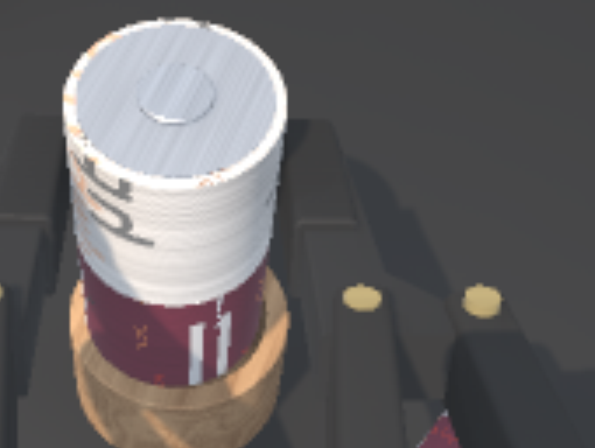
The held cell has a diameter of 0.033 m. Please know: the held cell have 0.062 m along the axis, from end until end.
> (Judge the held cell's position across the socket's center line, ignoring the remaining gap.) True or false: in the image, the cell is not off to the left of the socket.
False
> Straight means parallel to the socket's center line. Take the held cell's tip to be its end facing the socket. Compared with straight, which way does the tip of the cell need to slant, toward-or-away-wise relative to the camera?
Toward the camera
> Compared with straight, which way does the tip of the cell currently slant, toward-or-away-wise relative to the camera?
Away from the camera
